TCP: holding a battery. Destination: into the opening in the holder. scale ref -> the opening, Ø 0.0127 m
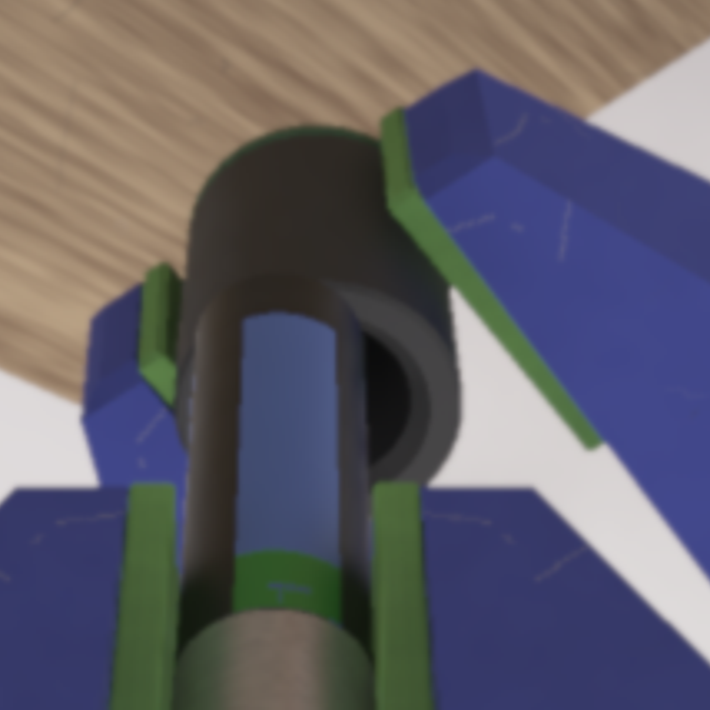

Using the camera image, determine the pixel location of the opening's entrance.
[318, 411]
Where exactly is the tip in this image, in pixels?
[279, 339]
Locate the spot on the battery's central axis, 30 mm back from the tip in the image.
[274, 667]
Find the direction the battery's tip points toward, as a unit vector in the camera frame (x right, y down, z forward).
[0.00, -0.54, 0.84]
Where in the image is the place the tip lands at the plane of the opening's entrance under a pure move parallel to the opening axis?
[279, 285]
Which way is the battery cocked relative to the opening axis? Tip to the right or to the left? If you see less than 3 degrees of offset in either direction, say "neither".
neither
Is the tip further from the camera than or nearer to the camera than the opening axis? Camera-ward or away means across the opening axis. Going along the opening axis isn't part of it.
nearer
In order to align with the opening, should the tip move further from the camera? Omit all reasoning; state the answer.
yes
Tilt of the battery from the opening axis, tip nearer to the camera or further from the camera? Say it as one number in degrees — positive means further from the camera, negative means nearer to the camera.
-5
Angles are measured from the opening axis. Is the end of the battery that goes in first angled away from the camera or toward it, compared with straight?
toward
